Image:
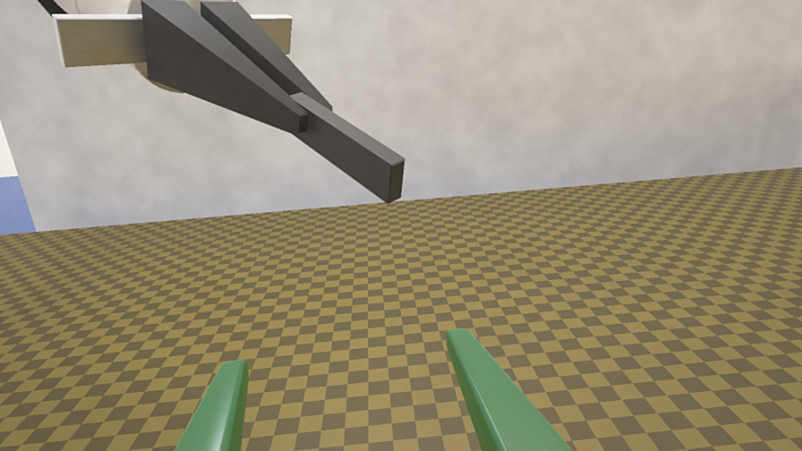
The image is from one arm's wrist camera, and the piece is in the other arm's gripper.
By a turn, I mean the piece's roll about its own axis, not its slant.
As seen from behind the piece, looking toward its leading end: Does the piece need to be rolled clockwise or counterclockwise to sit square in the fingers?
Counterclockwise
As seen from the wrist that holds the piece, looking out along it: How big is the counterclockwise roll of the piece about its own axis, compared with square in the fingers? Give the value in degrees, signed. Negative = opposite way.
-9
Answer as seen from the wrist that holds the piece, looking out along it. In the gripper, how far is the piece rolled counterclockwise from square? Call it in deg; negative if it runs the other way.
-9
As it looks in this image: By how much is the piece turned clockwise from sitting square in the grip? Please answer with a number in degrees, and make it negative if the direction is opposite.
-9
